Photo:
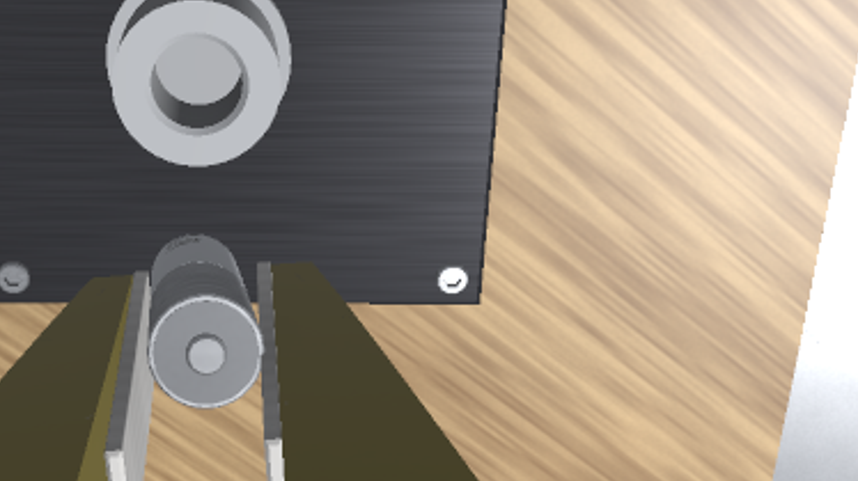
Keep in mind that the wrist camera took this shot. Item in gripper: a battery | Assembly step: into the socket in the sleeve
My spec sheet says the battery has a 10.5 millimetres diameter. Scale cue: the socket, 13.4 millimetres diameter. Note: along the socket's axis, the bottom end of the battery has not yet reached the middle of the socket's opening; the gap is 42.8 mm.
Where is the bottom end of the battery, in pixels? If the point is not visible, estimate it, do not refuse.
[194, 277]
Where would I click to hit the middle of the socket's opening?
[196, 85]
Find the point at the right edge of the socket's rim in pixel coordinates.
[242, 89]
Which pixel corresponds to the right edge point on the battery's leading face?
[236, 280]
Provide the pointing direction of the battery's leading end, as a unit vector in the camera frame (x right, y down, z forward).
[-0.07, -0.20, 0.98]
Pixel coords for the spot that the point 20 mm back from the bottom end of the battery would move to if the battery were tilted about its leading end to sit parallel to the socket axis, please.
[190, 349]
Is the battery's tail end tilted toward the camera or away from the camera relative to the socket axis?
Toward
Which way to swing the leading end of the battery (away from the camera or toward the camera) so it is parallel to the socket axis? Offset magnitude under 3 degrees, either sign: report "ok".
Toward
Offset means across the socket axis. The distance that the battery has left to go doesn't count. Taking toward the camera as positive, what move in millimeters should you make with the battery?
12.1 mm
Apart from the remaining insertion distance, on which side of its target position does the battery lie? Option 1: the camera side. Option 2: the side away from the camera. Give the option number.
2
